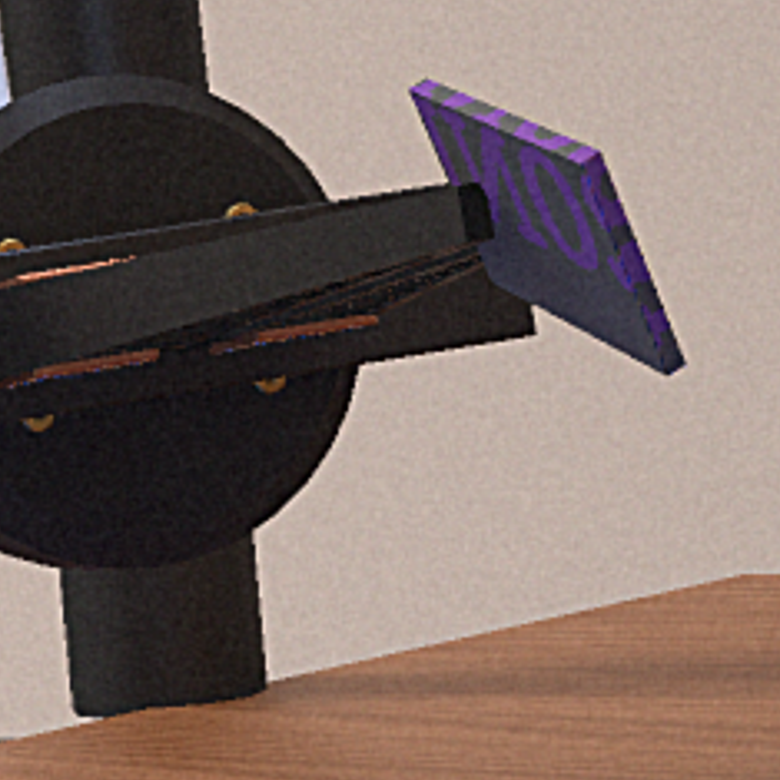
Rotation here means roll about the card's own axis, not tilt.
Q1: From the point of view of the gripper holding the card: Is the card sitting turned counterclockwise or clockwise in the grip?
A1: clockwise

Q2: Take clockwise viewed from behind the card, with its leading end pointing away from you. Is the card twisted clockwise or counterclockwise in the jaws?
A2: clockwise
